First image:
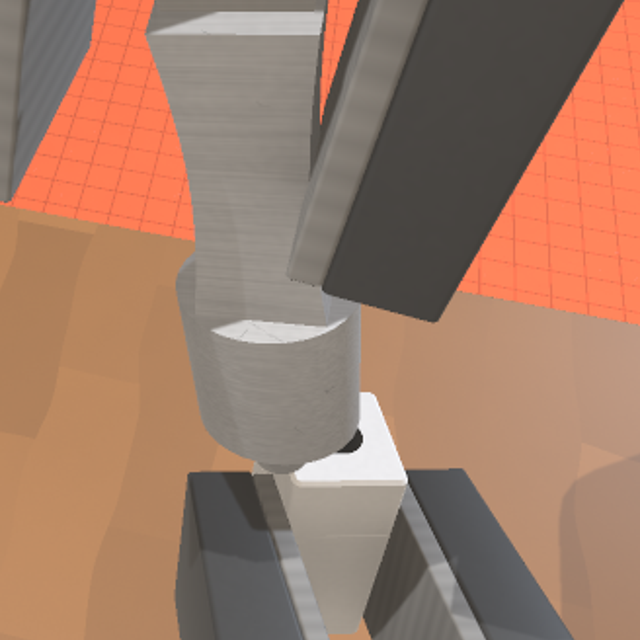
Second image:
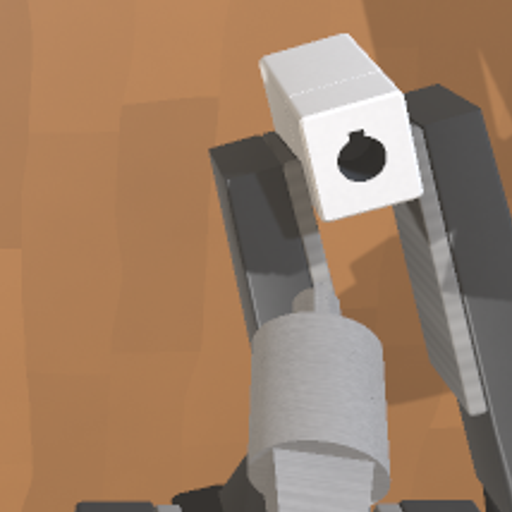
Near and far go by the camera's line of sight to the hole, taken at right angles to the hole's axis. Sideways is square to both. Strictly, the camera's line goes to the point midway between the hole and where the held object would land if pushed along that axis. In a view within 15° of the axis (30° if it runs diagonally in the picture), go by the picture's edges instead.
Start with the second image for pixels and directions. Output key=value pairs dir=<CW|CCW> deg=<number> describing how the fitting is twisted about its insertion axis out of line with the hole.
dir=CW deg=19
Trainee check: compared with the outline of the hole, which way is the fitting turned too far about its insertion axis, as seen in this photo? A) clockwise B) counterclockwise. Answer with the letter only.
A
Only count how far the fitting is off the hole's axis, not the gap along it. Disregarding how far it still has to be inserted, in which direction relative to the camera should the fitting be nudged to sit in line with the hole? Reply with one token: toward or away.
toward
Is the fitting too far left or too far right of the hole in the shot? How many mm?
Left, 12 mm
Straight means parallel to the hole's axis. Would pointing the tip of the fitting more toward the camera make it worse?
Yes
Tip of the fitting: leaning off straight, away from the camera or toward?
Toward
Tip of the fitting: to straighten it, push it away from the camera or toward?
Away
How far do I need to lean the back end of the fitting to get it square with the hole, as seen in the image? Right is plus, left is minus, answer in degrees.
17°
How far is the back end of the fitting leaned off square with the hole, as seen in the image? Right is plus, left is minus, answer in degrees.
-17°
